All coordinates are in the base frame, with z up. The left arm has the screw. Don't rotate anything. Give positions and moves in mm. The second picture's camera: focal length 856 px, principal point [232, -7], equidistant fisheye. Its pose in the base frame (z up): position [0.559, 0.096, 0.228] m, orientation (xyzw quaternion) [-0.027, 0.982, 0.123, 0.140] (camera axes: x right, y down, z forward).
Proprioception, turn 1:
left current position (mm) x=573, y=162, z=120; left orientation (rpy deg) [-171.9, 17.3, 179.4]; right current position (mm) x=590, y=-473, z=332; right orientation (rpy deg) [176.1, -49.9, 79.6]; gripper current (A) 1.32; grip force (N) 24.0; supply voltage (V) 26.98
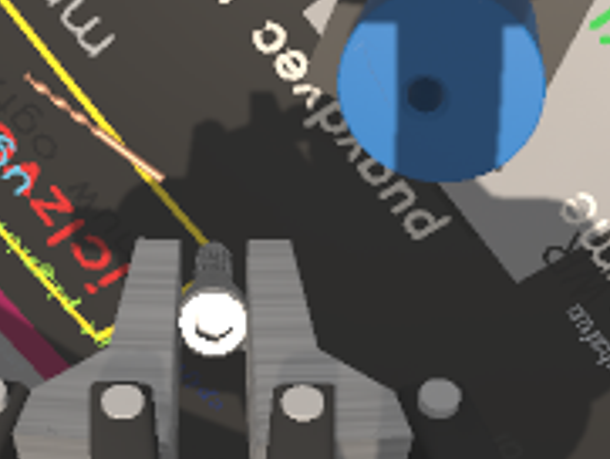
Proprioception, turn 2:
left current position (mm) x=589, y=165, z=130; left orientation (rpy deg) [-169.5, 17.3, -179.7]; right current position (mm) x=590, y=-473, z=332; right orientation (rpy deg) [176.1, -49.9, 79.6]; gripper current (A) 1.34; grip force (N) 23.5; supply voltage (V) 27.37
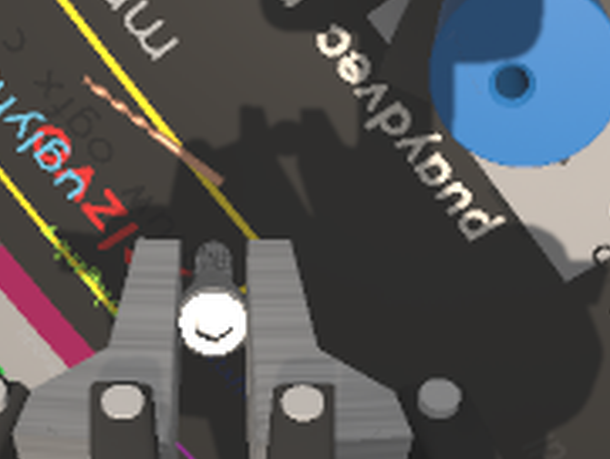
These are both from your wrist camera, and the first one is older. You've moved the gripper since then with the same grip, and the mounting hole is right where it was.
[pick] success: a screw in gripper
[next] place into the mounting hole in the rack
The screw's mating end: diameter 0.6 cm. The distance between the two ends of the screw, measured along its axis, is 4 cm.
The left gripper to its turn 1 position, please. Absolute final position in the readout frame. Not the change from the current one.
x=573, y=162, z=120
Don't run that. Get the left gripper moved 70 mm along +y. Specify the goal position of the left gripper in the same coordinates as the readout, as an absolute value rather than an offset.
x=589, y=235, z=130
